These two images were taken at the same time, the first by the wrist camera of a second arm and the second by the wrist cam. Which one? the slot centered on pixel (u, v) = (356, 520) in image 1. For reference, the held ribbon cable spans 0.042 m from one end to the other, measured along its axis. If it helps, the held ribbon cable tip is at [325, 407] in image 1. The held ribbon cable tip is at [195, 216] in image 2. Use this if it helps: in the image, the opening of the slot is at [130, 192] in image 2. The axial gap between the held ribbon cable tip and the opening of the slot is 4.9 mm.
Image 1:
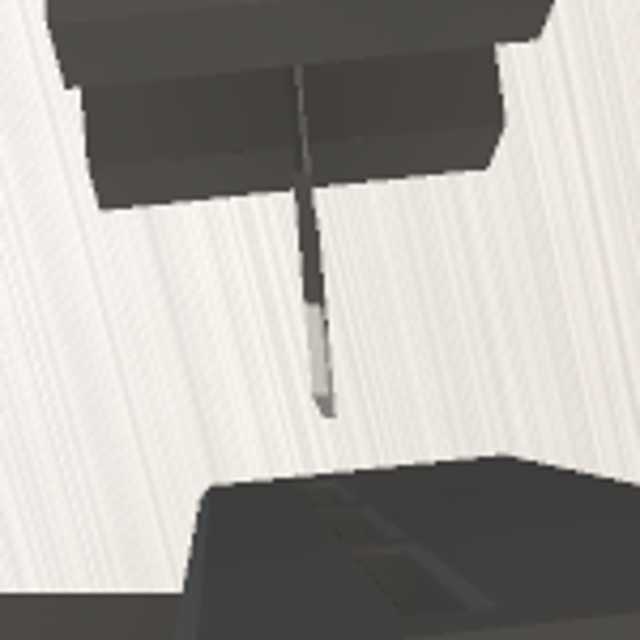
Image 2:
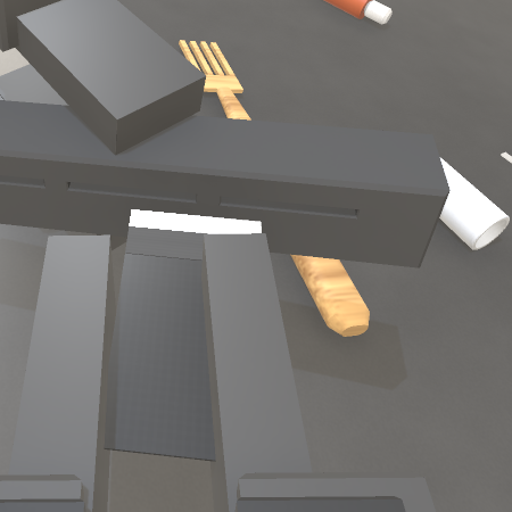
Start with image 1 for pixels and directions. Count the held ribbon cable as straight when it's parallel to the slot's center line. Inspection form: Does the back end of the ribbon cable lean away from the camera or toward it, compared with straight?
The back end leans 3° away from the camera.
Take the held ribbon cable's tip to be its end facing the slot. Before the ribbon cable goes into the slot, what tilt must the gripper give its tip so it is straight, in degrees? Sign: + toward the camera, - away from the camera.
-3°
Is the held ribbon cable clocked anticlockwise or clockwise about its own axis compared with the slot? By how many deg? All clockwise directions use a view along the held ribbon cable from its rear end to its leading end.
Clockwise, 3°
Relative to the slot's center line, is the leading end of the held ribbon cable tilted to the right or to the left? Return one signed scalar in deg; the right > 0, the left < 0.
0
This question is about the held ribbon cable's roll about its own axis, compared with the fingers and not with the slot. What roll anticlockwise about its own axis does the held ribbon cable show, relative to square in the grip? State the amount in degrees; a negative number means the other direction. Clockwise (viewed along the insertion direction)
-3
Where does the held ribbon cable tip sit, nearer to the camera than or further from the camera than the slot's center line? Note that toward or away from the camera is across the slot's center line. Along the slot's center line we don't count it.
Further
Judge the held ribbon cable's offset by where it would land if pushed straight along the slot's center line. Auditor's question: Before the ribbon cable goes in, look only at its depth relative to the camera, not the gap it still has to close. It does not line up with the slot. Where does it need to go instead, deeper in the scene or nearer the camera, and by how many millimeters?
Nearer the camera, 13.0 mm
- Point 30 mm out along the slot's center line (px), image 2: [97, 330]
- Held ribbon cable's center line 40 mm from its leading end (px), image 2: [186, 442]
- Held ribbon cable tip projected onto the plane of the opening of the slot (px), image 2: [198, 197]
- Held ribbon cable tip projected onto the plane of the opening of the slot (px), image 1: [334, 506]
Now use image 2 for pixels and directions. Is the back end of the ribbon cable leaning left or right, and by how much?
Right, 3°
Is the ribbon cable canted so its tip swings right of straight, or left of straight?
Left
